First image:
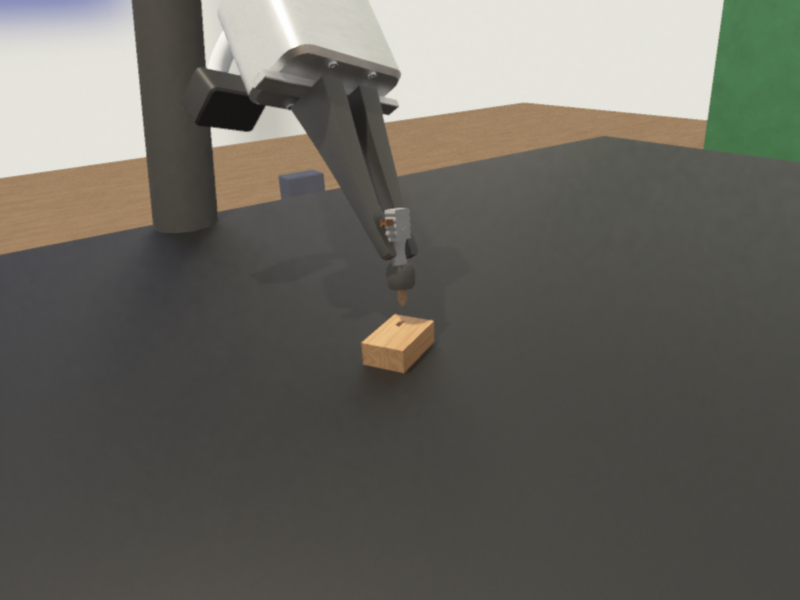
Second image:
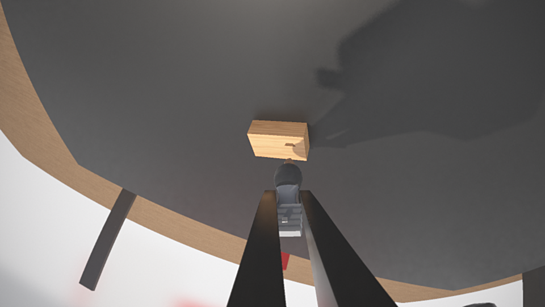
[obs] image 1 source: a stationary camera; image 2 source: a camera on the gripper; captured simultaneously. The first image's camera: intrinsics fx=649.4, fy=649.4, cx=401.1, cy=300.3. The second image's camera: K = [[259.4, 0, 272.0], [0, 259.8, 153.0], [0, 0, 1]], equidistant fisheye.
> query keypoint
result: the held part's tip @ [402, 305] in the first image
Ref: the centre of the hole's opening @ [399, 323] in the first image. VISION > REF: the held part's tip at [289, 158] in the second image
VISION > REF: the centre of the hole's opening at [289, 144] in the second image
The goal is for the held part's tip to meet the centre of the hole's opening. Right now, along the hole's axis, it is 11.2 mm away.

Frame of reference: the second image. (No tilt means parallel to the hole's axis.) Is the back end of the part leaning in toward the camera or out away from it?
toward
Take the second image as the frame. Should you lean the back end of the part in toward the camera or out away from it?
away
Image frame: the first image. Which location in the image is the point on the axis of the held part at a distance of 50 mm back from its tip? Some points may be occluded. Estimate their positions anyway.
[397, 218]
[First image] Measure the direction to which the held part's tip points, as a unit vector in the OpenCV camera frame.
[0.05, 0.98, 0.19]
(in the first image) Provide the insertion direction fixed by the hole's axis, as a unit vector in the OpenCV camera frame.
[0.05, 0.92, 0.40]
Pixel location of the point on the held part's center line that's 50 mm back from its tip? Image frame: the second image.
[285, 224]
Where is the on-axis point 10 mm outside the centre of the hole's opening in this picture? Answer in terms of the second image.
[286, 156]
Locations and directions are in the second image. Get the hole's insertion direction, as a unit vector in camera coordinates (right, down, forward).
[0.25, -0.78, 0.57]
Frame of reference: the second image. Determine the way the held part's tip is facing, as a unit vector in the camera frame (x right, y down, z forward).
[0.08, -0.72, 0.69]
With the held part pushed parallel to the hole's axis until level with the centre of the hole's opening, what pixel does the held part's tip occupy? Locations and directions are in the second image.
[292, 146]
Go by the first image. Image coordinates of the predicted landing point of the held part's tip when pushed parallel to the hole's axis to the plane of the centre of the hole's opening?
[403, 322]
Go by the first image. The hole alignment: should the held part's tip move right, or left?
Left
